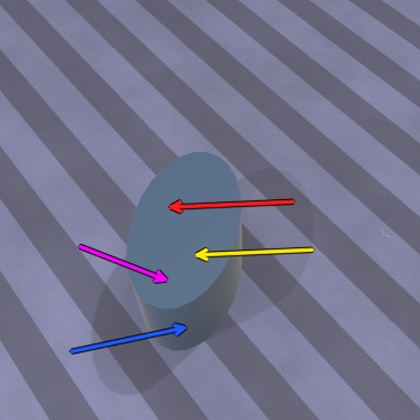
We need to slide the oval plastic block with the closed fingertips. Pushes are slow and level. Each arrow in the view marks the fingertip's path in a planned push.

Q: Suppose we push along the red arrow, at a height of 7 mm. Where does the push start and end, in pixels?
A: From (292, 201) to (171, 207)

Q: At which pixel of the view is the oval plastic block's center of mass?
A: (189, 250)

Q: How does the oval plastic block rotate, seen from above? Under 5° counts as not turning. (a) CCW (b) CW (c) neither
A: a
